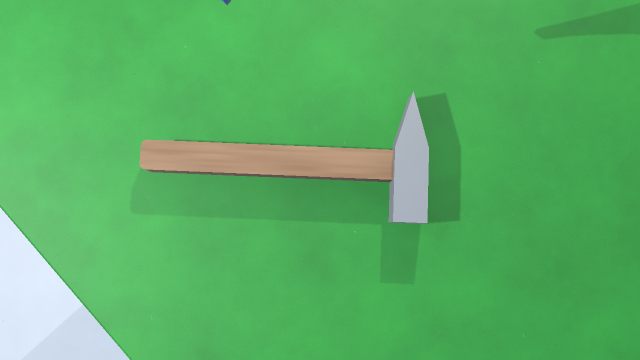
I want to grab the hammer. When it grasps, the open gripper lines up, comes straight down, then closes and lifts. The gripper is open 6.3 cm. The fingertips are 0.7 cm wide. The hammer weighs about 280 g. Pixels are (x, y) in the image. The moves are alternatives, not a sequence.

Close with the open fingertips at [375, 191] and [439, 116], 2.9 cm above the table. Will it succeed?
No.

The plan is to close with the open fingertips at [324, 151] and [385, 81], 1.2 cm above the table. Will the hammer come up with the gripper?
No.
